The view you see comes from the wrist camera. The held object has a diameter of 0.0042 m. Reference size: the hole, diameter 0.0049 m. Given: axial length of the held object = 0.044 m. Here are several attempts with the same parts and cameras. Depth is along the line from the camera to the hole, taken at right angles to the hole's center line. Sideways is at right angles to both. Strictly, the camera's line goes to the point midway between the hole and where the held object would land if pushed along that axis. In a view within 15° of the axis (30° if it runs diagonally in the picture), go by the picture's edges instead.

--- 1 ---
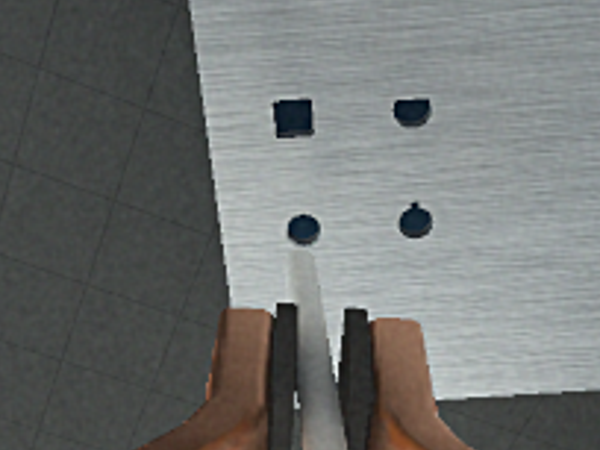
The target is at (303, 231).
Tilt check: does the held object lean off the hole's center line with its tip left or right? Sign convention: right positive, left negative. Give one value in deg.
-4

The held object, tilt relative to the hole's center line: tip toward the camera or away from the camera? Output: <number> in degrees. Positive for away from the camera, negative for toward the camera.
+1
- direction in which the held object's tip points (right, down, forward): [-0.07, -0.48, 0.87]

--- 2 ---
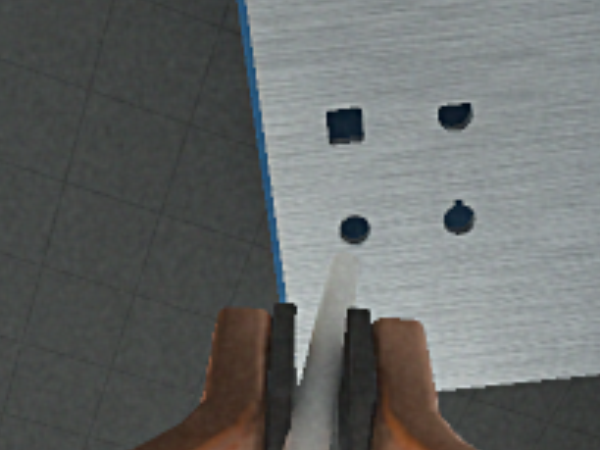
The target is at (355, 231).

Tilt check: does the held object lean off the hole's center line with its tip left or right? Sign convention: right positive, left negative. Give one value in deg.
+8

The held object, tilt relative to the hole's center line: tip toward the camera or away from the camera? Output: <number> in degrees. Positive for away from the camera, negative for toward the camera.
+2
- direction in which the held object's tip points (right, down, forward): [0.11, -0.47, 0.88]

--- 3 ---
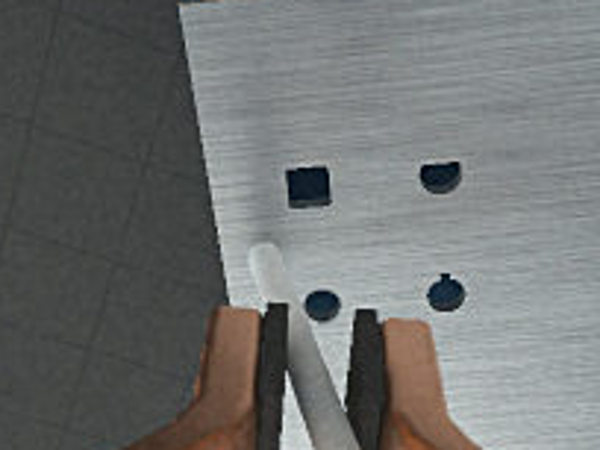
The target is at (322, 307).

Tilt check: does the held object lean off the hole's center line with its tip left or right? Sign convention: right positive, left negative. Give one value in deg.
-13

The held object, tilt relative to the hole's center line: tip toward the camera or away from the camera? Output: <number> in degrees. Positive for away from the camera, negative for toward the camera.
-1
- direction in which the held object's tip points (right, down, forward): [-0.22, -0.52, 0.83]

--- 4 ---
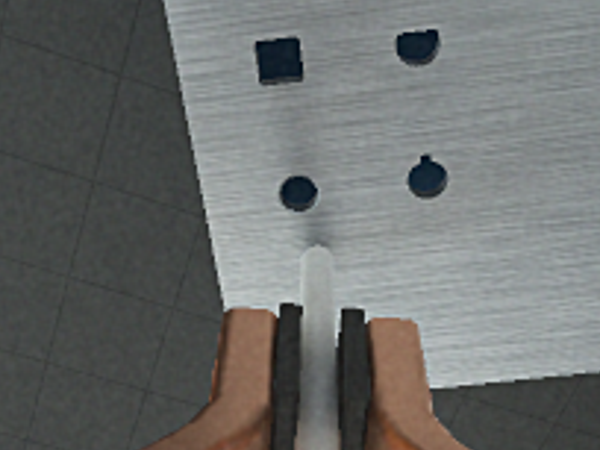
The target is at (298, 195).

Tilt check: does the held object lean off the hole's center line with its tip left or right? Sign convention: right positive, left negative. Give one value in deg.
0

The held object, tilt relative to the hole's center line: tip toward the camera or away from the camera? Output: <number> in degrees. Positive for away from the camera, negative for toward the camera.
0
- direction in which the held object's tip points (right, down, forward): [0.00, -0.50, 0.87]

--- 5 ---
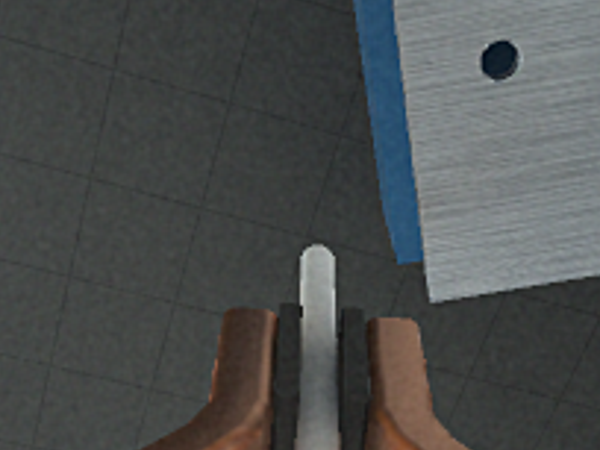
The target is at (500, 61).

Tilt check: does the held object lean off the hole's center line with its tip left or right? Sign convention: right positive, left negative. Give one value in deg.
+3

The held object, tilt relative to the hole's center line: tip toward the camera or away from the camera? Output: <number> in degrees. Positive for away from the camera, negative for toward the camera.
-1
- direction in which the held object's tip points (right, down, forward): [0.00, -0.51, 0.86]
